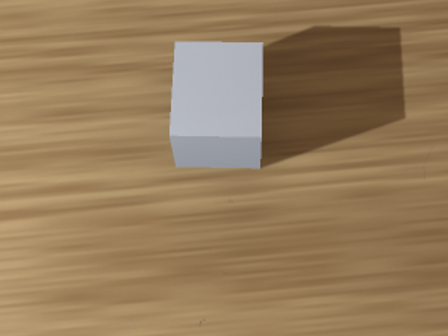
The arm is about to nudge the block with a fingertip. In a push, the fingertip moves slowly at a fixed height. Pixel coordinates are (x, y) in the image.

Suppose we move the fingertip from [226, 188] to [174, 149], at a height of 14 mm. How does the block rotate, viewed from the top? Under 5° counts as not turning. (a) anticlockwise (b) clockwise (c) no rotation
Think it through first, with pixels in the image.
In the image, it goes mostly left.
The center of mass is at [218, 106].
The push's line passes below the center of mass.
Pushing left, below the center of mass, turns it clockwise.
Answer: b
